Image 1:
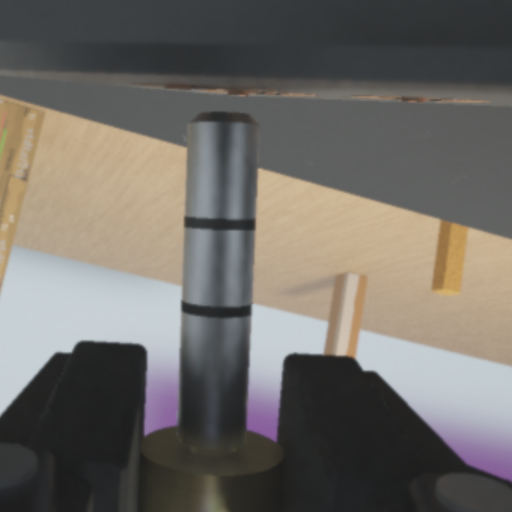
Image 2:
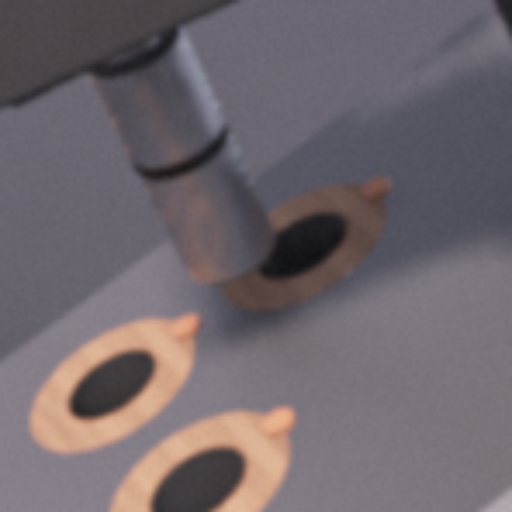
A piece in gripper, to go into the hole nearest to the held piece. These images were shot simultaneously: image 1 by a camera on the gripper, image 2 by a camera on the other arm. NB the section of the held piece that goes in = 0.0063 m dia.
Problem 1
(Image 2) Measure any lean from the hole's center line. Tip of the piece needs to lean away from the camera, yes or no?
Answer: No

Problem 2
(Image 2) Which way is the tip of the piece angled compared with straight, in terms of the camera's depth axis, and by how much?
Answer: Away from the camera, 2°

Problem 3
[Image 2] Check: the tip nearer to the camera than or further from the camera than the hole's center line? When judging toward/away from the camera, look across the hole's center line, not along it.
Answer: Nearer

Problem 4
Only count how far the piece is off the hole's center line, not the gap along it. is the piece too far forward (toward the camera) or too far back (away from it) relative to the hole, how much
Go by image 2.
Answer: too far forward, 1.0 mm

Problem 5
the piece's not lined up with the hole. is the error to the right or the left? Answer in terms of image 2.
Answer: to the left

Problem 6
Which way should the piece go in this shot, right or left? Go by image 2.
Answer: It should go right.
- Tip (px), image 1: (224, 114)
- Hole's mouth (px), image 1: (205, 86)
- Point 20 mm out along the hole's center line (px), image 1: (191, 321)
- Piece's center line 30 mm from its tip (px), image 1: (210, 447)
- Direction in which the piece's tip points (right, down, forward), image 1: [0.03, -1.00, -0.09]
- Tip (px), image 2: (235, 262)
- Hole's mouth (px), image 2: (302, 246)
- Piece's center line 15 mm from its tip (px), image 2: (143, 67)
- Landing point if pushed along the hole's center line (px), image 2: (251, 287)
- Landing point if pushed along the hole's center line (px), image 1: (225, 88)
